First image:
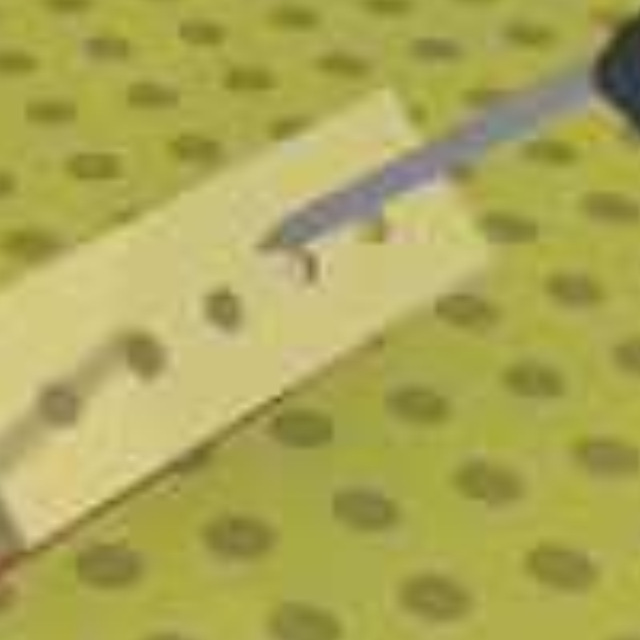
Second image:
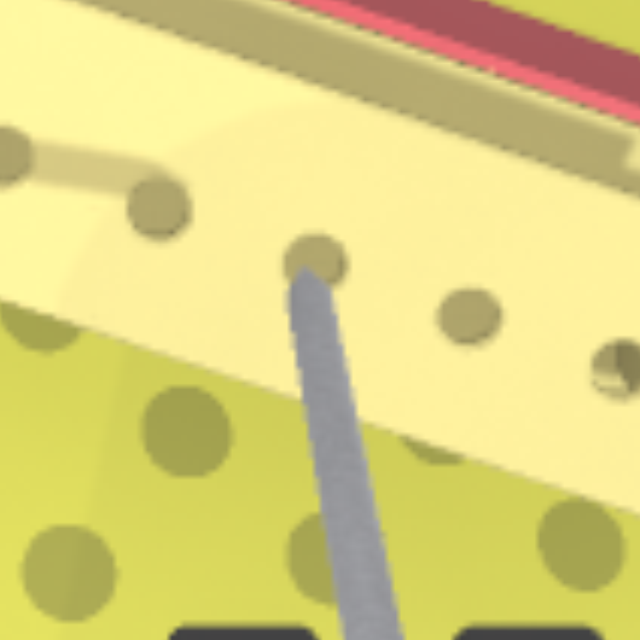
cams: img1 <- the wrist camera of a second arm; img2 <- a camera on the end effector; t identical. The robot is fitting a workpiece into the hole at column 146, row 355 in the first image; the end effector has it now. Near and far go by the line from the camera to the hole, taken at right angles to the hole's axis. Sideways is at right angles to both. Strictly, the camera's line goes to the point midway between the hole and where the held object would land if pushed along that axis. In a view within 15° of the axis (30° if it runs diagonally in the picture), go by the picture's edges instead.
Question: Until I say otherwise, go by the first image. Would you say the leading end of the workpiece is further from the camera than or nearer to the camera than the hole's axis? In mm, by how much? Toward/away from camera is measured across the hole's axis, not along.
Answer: Further, 9.6 mm
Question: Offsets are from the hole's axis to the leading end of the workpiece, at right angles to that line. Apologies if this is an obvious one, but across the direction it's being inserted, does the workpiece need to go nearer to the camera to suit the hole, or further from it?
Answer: nearer
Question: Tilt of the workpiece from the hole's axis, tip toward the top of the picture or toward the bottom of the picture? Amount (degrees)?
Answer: Up, 3.9°
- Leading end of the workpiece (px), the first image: x=255, y=251
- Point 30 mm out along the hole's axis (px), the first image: x=322, y=243
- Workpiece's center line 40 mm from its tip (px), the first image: x=545, y=98
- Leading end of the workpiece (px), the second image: x=304, y=269
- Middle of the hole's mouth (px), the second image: x=157, y=212
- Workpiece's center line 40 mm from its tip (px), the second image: x=358, y=560
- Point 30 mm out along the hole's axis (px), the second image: x=173, y=366
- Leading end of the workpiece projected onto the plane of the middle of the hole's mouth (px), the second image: x=290, y=214
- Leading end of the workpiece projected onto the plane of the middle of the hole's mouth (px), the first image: x=190, y=294
